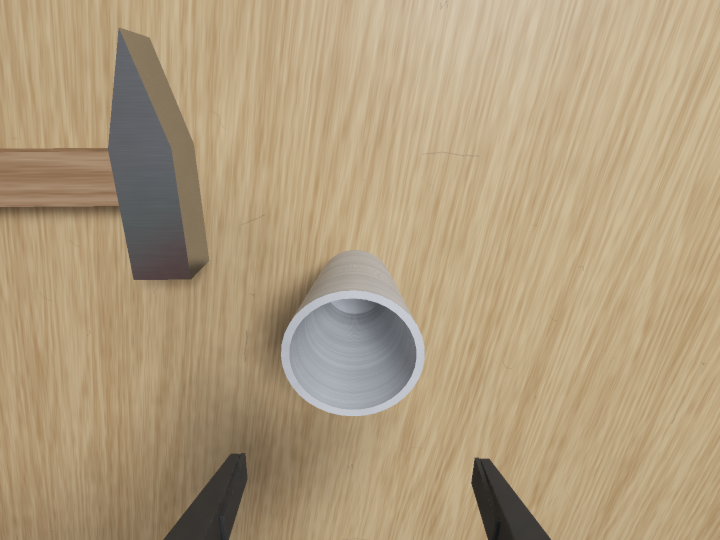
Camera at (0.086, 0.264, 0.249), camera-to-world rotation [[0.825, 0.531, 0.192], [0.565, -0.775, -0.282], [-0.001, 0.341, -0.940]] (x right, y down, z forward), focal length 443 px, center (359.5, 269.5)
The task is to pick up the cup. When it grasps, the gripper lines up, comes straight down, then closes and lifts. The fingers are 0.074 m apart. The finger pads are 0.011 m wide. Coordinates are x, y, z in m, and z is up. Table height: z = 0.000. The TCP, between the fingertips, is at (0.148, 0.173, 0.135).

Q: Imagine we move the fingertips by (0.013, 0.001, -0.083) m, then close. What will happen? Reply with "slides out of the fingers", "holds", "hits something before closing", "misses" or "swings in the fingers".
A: hits something before closing
